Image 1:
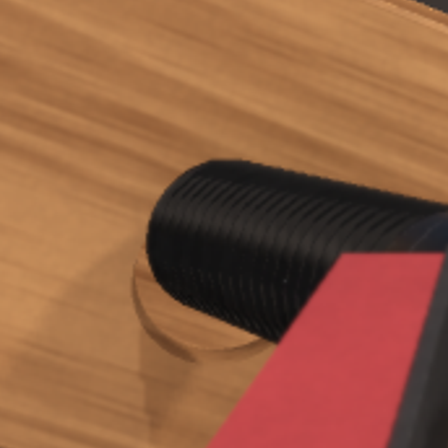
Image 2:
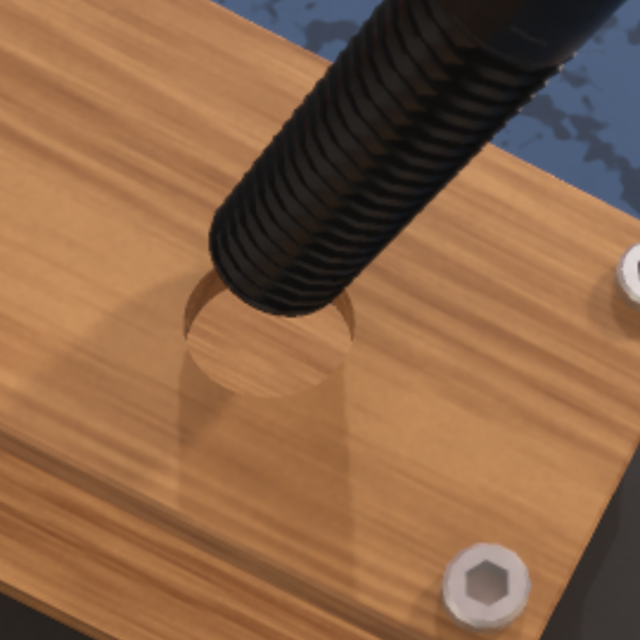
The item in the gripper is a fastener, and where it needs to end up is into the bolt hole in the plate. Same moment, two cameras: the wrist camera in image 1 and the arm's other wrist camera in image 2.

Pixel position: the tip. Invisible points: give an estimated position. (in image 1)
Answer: (218, 234)

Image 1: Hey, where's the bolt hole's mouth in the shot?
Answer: (220, 280)

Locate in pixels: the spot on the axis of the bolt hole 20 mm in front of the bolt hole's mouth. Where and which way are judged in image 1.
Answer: (216, 341)

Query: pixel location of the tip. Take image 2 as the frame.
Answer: (277, 254)

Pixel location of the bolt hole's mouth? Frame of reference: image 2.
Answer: (270, 322)

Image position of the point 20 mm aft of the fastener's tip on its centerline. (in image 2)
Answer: (383, 133)

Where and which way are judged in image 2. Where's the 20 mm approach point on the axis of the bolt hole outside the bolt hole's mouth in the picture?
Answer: (272, 197)

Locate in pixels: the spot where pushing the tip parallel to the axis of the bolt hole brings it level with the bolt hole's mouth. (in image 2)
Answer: (276, 275)

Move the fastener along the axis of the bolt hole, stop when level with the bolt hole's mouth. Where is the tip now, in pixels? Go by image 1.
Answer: (219, 226)

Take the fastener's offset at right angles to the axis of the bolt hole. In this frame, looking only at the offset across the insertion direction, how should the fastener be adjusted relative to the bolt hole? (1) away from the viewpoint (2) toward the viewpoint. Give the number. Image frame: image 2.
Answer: 2

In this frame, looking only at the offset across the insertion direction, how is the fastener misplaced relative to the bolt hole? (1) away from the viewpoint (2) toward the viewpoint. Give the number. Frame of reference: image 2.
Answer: 1

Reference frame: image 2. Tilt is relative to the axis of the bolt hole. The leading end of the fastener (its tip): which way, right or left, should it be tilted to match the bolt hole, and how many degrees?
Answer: Right, 21°

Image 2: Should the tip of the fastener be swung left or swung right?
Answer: It should be swung right.

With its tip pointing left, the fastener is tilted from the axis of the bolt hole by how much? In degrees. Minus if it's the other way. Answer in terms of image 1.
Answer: 21

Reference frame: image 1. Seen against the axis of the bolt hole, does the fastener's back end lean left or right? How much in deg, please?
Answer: 21° right
